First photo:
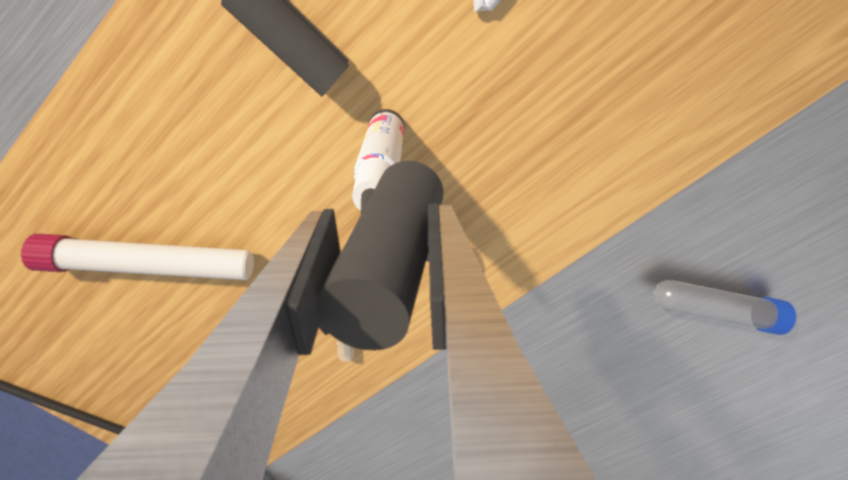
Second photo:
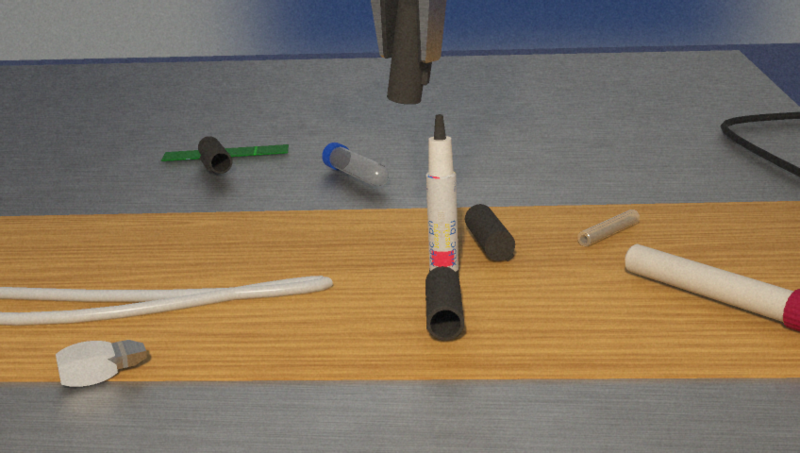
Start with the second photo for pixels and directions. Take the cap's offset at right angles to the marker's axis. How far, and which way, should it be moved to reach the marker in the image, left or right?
15.5 mm right

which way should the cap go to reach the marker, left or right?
right

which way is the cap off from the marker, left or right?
left

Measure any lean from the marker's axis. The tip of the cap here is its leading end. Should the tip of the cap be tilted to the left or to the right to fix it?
The tip should be tilted to the right.

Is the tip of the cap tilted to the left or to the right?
The tip is tilted to the left.

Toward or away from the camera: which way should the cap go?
Toward the camera

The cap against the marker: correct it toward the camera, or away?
toward the camera

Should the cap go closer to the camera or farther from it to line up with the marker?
Closer

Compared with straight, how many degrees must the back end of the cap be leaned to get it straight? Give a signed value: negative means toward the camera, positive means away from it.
+4°

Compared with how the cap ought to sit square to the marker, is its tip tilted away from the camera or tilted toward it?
Away from the camera
